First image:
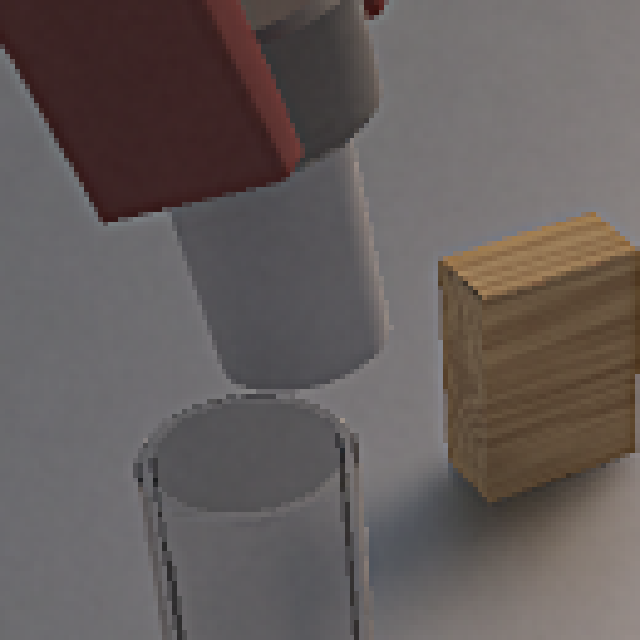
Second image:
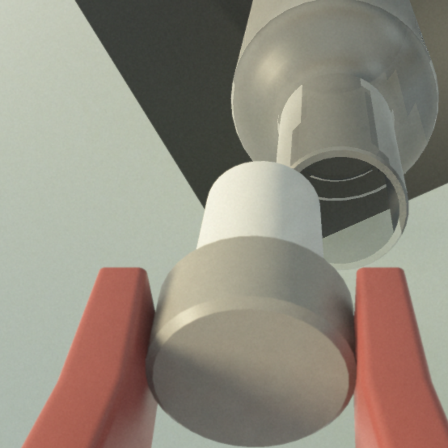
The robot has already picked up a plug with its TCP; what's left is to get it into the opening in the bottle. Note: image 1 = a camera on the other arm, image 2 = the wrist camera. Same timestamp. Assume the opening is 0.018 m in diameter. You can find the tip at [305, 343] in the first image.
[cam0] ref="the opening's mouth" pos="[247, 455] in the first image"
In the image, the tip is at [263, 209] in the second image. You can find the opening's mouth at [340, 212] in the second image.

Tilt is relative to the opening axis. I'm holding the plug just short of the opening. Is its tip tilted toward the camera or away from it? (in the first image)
Toward the camera.
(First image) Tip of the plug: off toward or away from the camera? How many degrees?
Toward, 3°
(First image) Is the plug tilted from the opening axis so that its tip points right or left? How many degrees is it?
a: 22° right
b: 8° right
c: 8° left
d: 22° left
b
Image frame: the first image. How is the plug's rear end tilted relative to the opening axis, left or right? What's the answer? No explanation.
Left
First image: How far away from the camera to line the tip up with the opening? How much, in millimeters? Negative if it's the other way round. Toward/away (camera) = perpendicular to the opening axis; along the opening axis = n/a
-10
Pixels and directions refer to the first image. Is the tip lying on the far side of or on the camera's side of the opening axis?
Far side
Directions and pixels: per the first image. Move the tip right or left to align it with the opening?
Left
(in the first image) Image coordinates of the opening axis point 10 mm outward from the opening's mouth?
[236, 363]
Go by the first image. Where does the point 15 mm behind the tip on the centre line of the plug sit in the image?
[267, 201]
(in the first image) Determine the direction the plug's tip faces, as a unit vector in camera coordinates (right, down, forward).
[0.19, 0.75, 0.64]
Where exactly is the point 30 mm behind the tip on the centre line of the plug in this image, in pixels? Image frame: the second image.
[253, 352]
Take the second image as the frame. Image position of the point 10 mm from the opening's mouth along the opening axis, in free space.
[342, 242]
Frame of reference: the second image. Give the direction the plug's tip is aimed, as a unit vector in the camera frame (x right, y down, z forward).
[0.00, -0.64, 0.76]
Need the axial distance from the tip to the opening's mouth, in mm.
5 mm
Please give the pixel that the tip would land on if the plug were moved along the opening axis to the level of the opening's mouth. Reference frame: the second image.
[265, 194]
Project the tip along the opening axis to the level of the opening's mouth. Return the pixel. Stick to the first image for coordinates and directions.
[309, 390]
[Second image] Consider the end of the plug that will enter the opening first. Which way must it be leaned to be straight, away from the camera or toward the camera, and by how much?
Away from the camera, 9°
